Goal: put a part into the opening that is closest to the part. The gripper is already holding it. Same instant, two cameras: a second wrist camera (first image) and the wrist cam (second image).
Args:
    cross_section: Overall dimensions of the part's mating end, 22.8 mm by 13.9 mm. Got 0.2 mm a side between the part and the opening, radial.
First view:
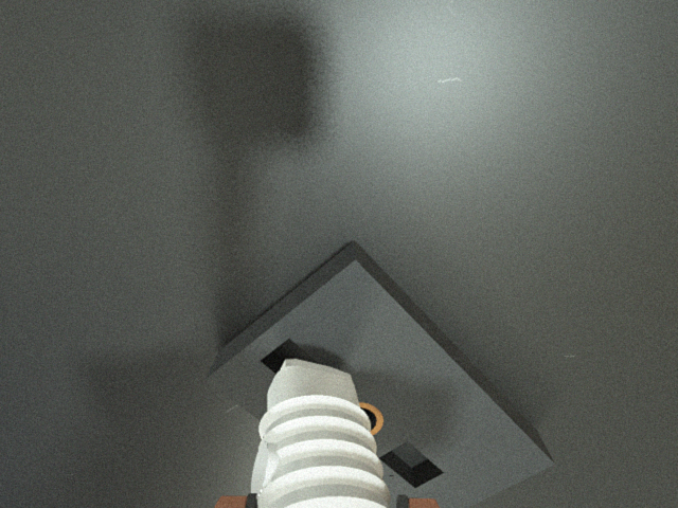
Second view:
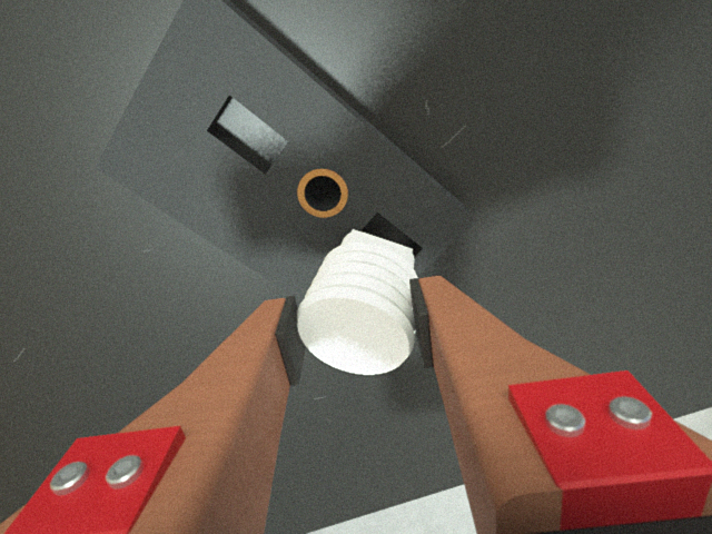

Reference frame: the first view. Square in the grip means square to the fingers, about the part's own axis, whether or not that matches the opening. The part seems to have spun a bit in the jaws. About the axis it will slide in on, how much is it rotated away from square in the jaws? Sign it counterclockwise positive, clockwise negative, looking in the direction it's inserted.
-25°
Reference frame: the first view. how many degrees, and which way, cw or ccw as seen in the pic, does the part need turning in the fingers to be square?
25° ccw
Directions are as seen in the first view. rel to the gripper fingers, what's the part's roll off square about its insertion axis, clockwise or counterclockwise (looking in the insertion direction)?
clockwise
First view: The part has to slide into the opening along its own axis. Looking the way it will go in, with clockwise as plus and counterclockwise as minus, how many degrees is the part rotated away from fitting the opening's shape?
-24°
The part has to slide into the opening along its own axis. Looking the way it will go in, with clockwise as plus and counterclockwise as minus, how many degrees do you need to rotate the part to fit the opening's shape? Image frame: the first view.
+24°
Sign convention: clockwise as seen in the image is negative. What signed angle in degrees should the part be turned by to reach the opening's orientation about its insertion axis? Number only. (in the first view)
-24
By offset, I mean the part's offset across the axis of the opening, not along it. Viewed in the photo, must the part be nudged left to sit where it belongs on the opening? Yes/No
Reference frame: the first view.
Yes
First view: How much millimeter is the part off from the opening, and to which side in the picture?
3.6 mm to the right
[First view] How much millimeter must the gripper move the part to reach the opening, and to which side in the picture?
3.6 mm to the left
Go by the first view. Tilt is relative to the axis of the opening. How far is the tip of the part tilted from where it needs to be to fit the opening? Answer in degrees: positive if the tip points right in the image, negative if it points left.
-11°
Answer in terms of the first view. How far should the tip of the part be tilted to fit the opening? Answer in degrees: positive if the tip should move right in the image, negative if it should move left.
+11°
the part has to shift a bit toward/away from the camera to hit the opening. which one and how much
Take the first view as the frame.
away, 1.4 mm
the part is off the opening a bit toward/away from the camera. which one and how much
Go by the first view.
toward, 1.4 mm
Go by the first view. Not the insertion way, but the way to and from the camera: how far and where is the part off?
1.4 mm too close to the camera
